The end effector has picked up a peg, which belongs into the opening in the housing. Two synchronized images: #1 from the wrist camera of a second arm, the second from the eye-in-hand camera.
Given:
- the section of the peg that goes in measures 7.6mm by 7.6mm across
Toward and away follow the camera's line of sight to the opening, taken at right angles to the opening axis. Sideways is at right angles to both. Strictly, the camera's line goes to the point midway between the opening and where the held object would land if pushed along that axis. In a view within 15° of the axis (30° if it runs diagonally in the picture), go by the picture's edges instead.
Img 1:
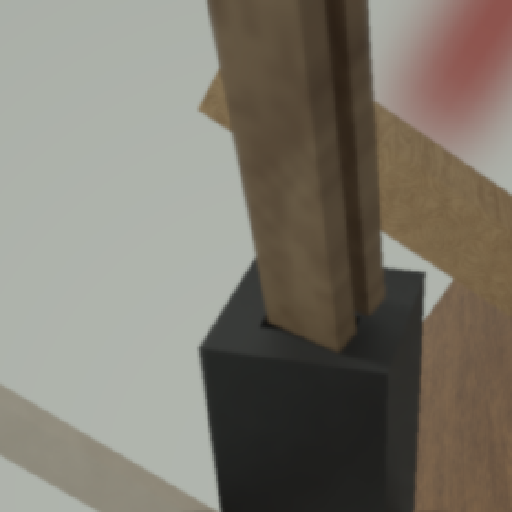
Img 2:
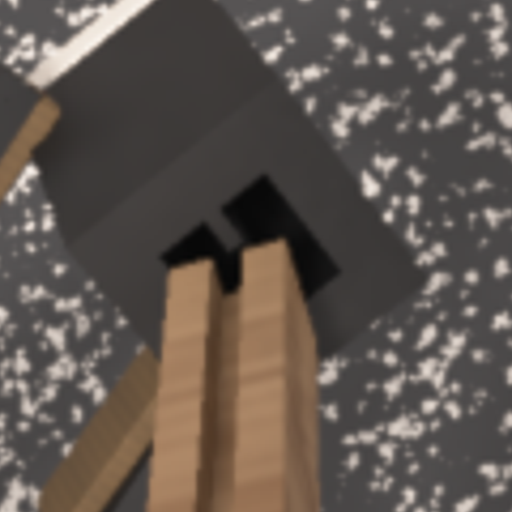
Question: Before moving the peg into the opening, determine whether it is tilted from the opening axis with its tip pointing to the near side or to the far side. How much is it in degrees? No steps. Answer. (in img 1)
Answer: 13° to the far side
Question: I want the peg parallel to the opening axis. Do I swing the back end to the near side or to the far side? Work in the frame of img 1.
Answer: Far side
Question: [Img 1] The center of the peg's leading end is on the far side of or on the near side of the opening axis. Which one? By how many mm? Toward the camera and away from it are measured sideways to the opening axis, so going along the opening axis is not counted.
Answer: 2 mm to the near side
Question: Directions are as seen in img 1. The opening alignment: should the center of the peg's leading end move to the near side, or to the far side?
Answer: Far side
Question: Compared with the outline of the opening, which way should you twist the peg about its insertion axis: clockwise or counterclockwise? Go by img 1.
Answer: Twist it counterclockwise.
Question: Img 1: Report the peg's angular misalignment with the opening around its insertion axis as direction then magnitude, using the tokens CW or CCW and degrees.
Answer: CW 20
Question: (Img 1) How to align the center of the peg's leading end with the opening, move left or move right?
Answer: Left
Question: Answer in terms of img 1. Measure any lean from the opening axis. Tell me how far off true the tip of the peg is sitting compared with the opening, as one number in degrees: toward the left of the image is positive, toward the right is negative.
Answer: -4°
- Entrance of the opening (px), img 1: (317, 308)
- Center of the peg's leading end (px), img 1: (327, 309)
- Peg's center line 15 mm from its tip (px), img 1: (310, 173)
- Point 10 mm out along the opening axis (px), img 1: (313, 208)
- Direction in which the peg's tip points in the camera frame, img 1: [0.09, 0.56, 0.82]
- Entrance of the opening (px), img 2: (251, 264)
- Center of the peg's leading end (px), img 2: (244, 307)
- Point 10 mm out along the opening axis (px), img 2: (280, 315)
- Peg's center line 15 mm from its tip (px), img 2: (239, 423)
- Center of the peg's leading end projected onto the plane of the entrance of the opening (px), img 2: (240, 300)
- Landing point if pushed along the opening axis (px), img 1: (327, 321)
